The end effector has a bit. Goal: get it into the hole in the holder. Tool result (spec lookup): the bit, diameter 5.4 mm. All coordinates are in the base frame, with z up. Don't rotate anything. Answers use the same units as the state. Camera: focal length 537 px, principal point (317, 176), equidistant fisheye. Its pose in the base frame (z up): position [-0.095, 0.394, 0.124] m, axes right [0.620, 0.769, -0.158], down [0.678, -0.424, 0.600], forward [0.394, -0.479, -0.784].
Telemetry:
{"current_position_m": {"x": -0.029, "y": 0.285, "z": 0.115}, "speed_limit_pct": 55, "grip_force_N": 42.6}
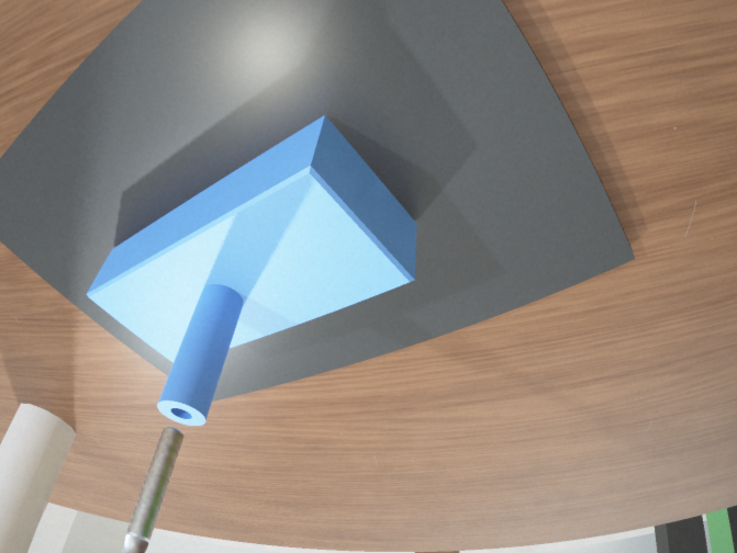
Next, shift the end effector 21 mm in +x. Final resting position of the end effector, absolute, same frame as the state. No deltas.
{"x": -0.008, "y": 0.285, "z": 0.115}
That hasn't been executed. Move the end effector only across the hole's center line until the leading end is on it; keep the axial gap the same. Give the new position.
{"x": -0.028, "y": 0.284, "z": 0.115}
